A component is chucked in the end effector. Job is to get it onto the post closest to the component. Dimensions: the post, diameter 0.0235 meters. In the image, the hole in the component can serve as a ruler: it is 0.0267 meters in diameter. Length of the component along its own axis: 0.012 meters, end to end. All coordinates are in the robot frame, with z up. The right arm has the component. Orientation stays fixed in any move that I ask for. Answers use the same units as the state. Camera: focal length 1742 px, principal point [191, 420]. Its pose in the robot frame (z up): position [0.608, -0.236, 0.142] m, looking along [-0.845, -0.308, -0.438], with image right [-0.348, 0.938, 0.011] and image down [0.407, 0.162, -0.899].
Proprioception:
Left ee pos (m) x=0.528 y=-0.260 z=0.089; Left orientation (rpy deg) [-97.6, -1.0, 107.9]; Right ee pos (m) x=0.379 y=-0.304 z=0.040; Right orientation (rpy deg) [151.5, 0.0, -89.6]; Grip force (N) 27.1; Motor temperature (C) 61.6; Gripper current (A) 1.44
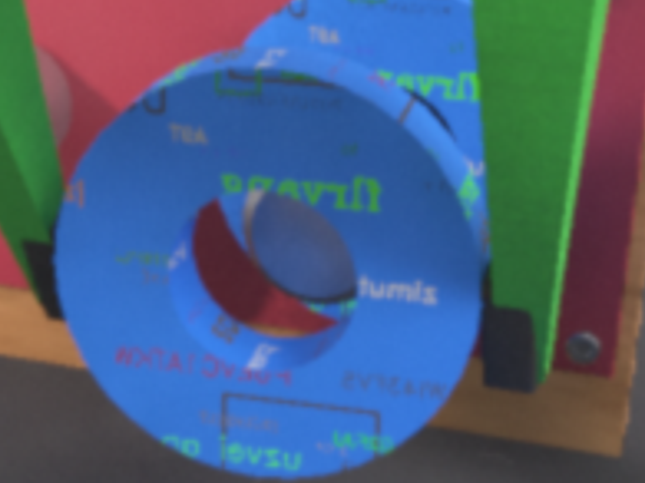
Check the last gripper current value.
1.44 A
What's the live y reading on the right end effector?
-0.304 m
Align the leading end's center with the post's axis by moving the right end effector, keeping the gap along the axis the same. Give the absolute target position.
x=0.379 y=-0.302 z=0.040
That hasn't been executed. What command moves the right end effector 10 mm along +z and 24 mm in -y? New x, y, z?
x=0.379 y=-0.328 z=0.050
